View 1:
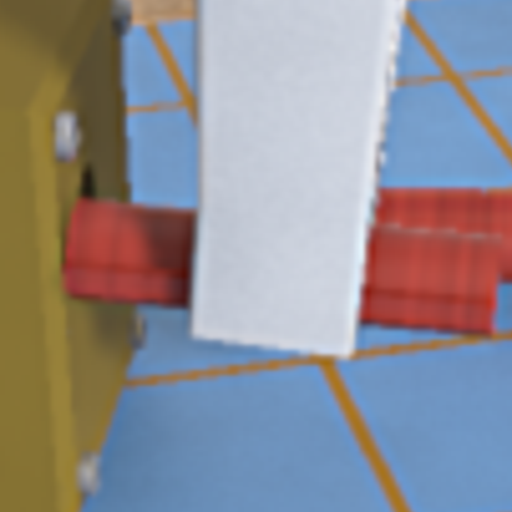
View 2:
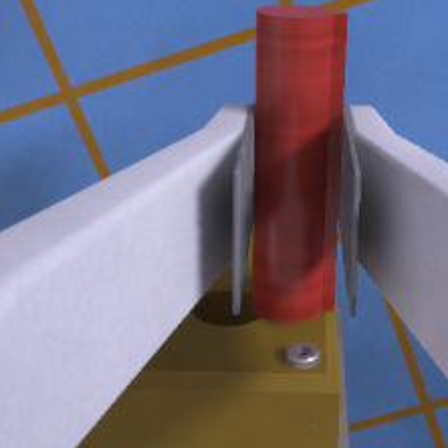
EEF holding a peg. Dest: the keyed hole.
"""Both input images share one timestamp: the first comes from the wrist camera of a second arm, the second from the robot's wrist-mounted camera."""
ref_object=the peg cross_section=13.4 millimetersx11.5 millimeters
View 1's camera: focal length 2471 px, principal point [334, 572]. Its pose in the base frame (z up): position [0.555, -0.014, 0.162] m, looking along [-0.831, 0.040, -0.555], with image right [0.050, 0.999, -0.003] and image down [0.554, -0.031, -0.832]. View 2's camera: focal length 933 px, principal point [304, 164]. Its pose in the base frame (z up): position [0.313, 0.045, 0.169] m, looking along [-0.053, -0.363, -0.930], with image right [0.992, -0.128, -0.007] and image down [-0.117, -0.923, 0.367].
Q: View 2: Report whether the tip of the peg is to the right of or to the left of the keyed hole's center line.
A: right
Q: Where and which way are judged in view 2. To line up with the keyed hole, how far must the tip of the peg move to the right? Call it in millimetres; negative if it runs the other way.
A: -9.4
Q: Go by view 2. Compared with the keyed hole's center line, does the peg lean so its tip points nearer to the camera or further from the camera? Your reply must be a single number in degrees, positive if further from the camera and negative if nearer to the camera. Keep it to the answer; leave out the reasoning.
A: -2.8
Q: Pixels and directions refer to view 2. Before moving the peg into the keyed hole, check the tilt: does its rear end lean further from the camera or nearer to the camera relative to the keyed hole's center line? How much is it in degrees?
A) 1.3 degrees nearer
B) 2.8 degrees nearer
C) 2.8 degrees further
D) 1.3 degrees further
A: C
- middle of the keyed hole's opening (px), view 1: [87, 215]
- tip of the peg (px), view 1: [76, 249]
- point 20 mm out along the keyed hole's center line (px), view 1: [257, 222]
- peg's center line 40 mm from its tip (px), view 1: [426, 280]
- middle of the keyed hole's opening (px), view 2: [229, 306]
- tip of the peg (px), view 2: [287, 305]
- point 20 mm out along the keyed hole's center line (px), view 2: [228, 193]
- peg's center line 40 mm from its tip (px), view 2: [294, 64]
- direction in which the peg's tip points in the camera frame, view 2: [-0.03, 0.95, 0.32]
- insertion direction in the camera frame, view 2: [-0.02, 0.93, 0.37]
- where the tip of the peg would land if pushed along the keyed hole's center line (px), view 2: [287, 308]
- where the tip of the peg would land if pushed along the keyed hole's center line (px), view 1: [72, 248]
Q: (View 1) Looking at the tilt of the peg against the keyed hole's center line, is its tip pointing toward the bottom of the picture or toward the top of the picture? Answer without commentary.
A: up
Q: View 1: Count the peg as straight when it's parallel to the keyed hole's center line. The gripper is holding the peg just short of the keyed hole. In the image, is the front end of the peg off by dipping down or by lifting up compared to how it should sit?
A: up
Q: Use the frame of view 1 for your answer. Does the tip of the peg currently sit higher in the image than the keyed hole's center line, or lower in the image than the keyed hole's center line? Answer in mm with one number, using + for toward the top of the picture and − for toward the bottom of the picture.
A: -3.9
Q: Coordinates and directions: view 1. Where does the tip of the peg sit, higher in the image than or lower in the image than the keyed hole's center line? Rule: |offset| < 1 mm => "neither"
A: lower
